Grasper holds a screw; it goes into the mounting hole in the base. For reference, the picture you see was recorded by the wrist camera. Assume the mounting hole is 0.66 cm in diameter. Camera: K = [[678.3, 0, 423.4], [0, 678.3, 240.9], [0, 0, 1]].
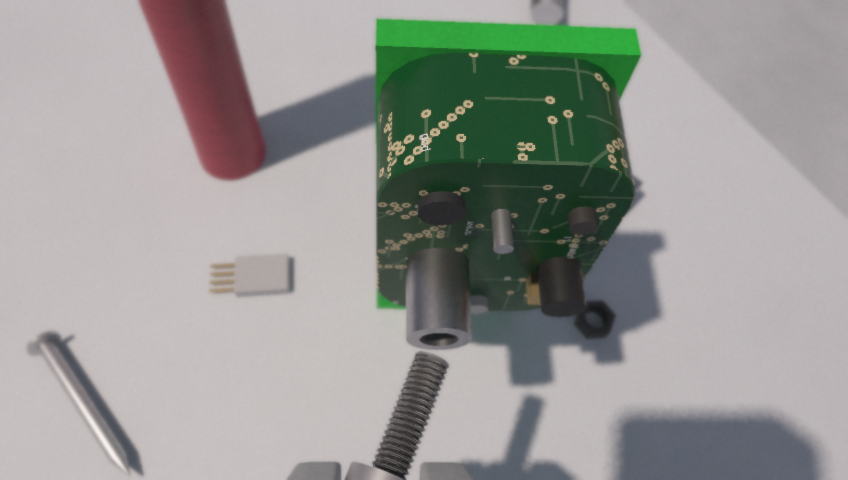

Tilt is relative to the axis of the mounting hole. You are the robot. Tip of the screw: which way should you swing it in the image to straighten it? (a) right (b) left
b
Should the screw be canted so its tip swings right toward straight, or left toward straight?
Left
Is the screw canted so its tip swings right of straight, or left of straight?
Right
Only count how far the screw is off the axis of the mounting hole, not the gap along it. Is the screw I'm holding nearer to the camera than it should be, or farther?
It's nearer than it should be.
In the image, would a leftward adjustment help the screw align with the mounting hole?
No
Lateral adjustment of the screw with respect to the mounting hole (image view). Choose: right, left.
Right
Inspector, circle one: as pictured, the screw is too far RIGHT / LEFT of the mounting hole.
Left
